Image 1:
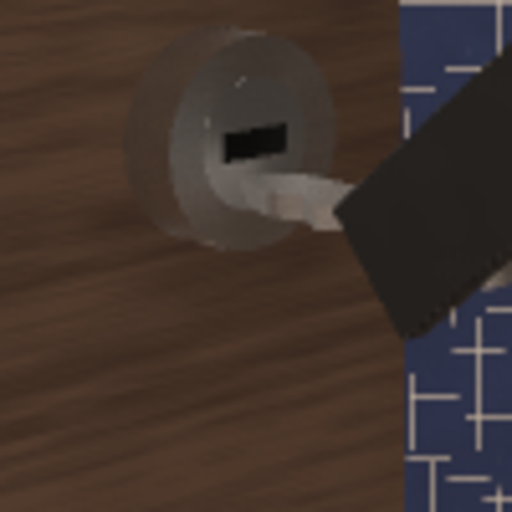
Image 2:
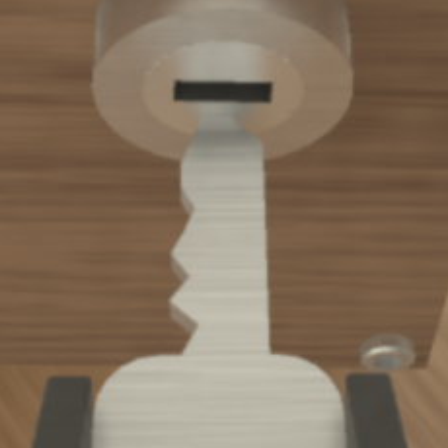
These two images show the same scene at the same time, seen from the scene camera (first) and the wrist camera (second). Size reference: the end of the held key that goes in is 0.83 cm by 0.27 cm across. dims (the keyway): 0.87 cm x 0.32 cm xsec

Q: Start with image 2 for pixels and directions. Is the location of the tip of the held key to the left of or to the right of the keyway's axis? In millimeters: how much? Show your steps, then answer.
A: Tip at [215, 124], keyway at [223, 91]
Gap along the axis ≈ 0.2 mm
Pushed straight in, it lands at [215, 123]
Its miss has a component of 7.5 px left
Scale that way ≈ 11.15 px/mm
Offset = 7.5 / 11.15 = 0.7 mm
Answer: left, 0.7 mm
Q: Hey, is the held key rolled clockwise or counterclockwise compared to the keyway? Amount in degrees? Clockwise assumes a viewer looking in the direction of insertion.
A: counterclockwise, 3 degrees
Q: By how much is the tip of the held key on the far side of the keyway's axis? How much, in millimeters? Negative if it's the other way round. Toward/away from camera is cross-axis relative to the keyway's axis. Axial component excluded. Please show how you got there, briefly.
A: Image 2: tip at [215, 124], keyway at [223, 91]
Image 1: tip at [253, 189], keyway at [254, 143]
Let g be the gap along the axis, d the offset away from image 2's camera, and s the offset to the right in image 2
s ≈ -0.7 mm
In image 2 it looks 3.0 mm out along the axis: 0.8 g + 0.6 d = 3.0
In image 1 it looks 4.8 mm across the axis (down is positive): 0.94 d - 0.35 s = 4.8
Solving: g = 0.1 mm, d = 4.8 mm
Answer: 4.8
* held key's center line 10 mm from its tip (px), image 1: [317, 204]
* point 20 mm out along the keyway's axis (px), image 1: [384, 171]
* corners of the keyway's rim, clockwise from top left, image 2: [174, 79], [273, 81], [271, 102], [173, 101]
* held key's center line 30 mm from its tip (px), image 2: [218, 439]
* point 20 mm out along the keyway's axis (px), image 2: [225, 292]
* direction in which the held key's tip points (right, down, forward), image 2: [-0.01, -0.74, 0.67]
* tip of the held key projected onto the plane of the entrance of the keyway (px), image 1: [252, 189]
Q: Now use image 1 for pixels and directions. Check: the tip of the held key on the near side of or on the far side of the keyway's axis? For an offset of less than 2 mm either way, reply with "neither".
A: neither
